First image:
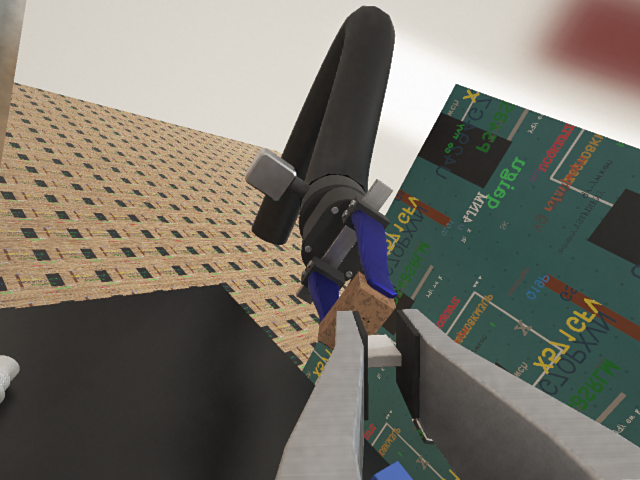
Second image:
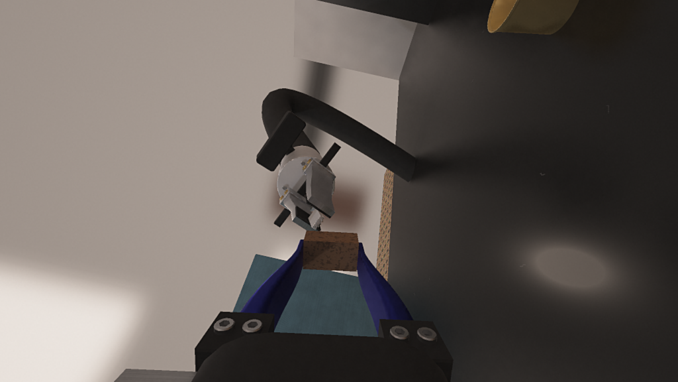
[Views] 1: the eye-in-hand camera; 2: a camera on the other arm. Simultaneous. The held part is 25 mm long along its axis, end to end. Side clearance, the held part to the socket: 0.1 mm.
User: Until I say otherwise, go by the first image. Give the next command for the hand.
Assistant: Tilt the held part's back end 8.5° left and 11.0° away from the camera, pivoting on its tip. Turn it 34.5° clockwise, as seen from its back end. Move the held part 2 mm left and 5 mm away from the camera. Then guide it straight in.
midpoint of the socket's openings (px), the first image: x=361, y=317
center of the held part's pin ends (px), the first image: x=366, y=334
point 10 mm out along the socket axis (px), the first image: x=362, y=329
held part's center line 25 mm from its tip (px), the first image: x=382, y=361
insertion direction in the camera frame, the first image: [0.06, -0.26, 0.96]
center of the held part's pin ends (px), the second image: x=319, y=225
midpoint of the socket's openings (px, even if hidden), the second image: x=324, y=243
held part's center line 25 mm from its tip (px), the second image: x=314, y=213
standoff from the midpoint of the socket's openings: 24 mm
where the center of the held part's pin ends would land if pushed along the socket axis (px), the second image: x=316, y=239
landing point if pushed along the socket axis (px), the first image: x=363, y=305

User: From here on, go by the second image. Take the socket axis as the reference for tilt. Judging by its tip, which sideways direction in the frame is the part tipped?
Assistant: Right

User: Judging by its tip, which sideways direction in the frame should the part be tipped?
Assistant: Left
